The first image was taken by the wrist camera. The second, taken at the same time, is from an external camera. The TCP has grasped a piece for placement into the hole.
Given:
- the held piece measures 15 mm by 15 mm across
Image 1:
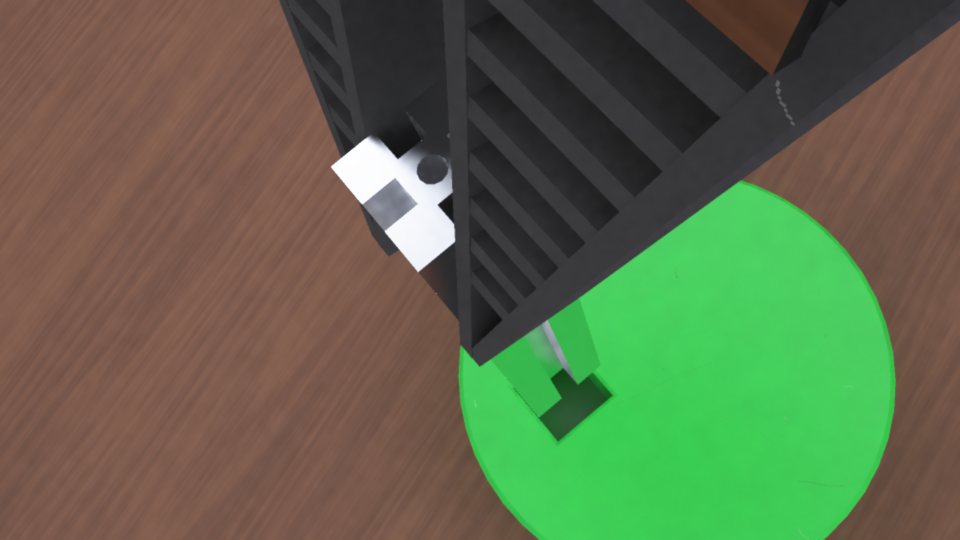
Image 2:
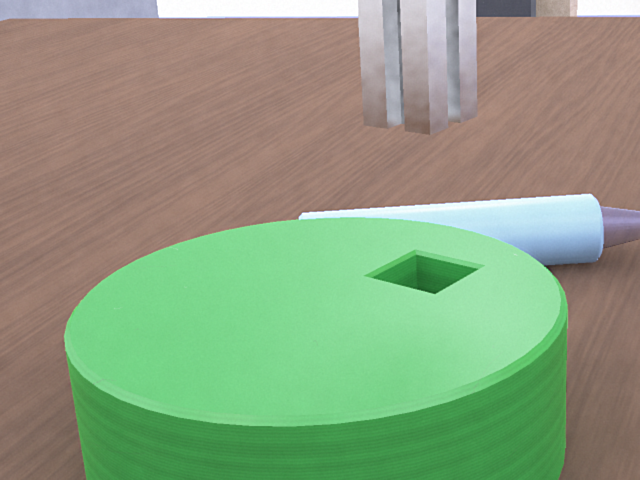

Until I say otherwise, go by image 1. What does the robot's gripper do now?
It's lined up and straight, so slide it straight in.
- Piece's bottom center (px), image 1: (544, 361)
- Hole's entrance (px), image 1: (562, 390)
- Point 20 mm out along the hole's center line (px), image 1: (551, 371)
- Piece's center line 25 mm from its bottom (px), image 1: (524, 327)
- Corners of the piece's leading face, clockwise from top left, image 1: (488, 357), (549, 306), (600, 365), (538, 417)
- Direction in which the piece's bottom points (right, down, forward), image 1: [0.19, 0.31, 0.93]
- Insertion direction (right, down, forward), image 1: [0.19, 0.31, 0.93]
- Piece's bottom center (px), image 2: (420, 120)
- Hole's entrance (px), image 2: (424, 270)
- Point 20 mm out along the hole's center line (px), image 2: (421, 171)
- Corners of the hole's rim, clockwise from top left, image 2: (368, 275), (416, 251), (480, 265), (434, 292)
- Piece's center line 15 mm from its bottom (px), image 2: (418, 39)
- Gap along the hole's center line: 30 mm
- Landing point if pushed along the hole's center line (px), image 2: (425, 270)
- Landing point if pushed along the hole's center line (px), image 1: (561, 390)
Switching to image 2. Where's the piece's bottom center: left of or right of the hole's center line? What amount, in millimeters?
0 mm
